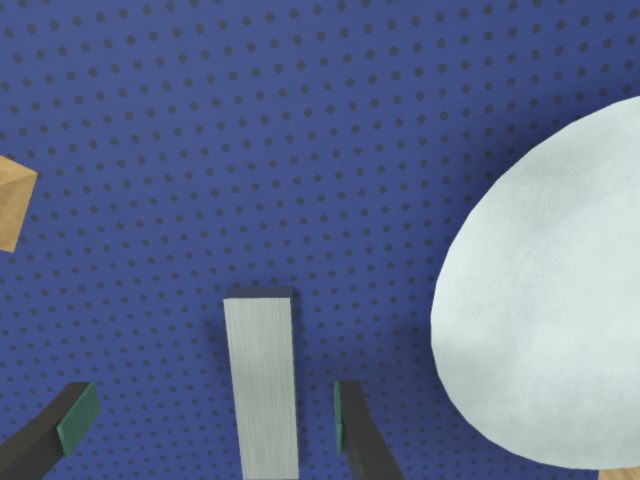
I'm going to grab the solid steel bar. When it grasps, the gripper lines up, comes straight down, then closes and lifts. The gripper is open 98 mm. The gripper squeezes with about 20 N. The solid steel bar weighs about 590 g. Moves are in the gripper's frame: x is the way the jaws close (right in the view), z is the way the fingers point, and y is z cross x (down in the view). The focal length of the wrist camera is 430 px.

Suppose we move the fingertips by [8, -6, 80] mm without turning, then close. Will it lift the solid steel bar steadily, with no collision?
No
